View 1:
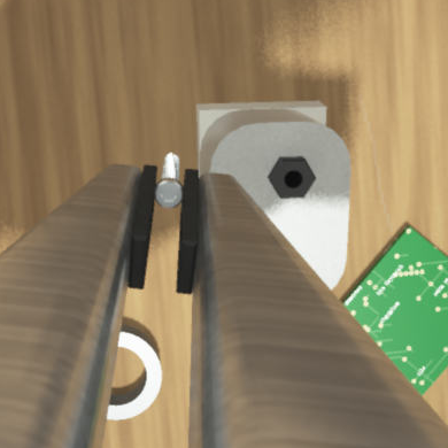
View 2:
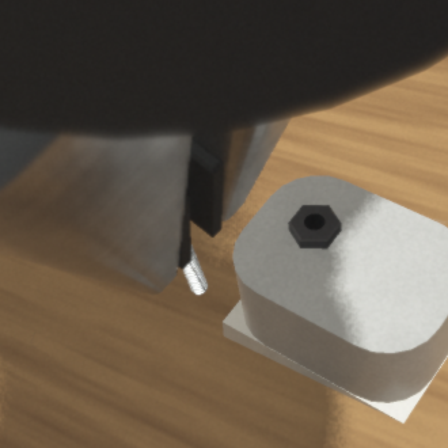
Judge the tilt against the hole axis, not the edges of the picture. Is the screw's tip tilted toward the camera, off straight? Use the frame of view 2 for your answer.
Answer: No.
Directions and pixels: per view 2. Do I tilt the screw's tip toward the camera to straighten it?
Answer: Yes.
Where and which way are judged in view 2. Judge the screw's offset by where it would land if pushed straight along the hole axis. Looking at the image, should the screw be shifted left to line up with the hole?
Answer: No
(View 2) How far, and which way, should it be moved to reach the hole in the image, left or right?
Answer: 21.7 mm right
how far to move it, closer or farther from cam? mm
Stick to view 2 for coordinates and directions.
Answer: farther, 15.1 mm
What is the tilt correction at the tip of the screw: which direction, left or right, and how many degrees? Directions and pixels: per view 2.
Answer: Left, 4°
